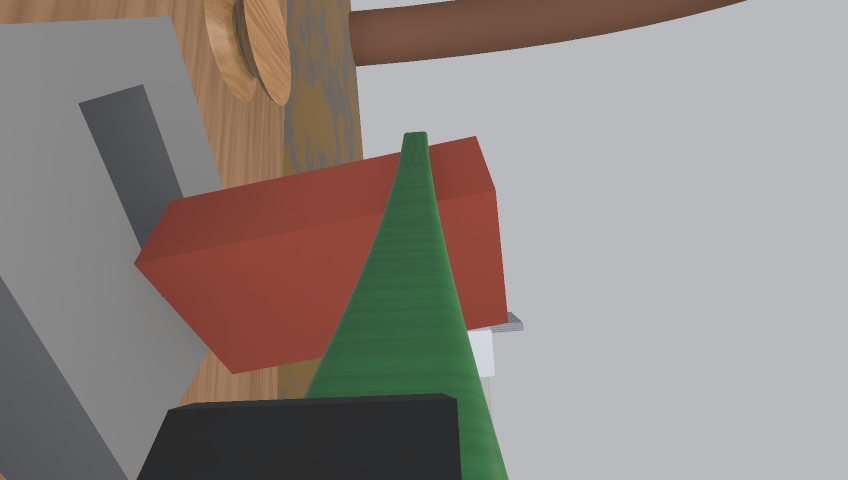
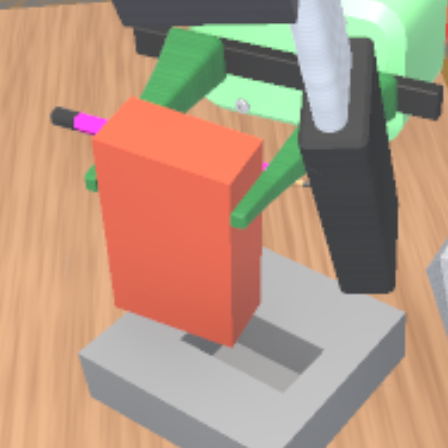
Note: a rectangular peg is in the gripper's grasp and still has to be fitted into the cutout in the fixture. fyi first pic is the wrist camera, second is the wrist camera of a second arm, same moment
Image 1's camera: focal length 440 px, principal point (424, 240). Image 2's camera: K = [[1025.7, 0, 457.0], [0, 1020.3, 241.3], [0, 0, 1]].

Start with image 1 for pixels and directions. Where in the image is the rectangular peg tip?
(203, 292)

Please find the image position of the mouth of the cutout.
(152, 191)

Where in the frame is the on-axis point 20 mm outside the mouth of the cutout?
(253, 183)

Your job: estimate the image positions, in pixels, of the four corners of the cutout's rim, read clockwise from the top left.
(78, 103), (142, 84), (202, 249), (162, 297)

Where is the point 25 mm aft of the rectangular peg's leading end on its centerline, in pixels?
(311, 270)

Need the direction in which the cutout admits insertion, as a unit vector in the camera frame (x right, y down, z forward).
[-1.00, 0.08, 0.00]

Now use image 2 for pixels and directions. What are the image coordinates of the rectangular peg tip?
(189, 304)

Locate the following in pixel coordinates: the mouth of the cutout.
(252, 344)

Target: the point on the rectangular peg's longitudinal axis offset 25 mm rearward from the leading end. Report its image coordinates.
(185, 247)

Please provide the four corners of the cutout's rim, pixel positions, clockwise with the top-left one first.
(179, 339), (223, 300), (324, 349), (283, 393)

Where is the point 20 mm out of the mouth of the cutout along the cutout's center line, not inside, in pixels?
(245, 295)

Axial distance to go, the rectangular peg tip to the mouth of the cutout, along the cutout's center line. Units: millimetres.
2.8 mm

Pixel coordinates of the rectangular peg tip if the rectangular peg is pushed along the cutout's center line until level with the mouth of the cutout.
(190, 311)

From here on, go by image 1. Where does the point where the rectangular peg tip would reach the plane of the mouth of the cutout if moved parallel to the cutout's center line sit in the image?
(190, 293)

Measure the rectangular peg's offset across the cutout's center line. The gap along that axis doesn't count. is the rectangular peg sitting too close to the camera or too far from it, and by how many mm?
too far from the camera, 10.0 mm

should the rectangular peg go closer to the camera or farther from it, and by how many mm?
closer to the camera, 10.0 mm

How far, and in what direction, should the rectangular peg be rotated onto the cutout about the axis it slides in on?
13 degrees clockwise

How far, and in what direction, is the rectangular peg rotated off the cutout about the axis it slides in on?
13 degrees counterclockwise

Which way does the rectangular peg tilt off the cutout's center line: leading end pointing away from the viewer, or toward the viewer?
Away

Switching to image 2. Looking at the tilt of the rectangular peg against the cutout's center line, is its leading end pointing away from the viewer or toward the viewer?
Away

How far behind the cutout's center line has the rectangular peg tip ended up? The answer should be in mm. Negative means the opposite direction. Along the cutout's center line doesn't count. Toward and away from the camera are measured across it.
18.0

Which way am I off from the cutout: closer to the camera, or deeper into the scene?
Deeper into the scene.
